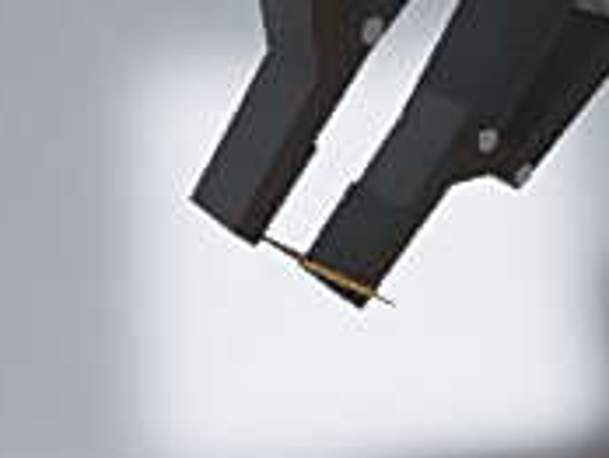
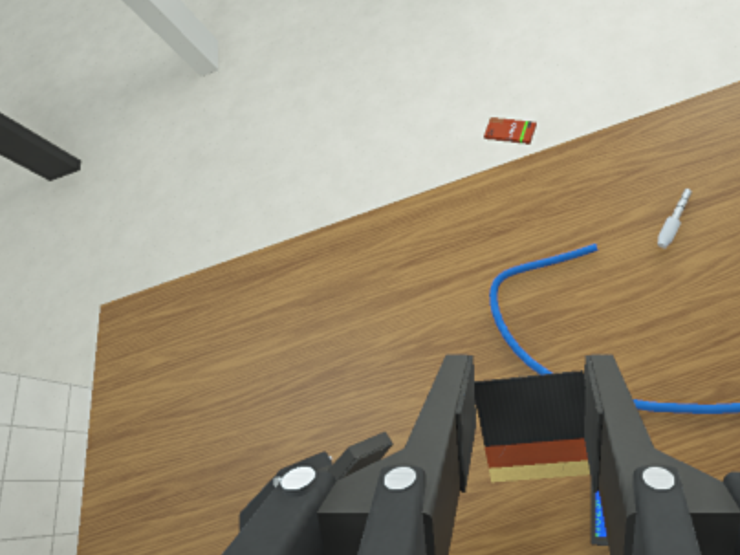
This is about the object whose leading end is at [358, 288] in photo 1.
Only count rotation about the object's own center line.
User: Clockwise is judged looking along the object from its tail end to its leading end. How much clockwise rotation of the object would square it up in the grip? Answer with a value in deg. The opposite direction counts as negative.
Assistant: -5
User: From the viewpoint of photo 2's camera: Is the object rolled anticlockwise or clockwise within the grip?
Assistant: Clockwise
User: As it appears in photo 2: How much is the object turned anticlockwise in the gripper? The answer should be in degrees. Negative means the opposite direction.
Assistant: -5
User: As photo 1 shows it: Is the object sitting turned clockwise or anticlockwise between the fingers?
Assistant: Anticlockwise
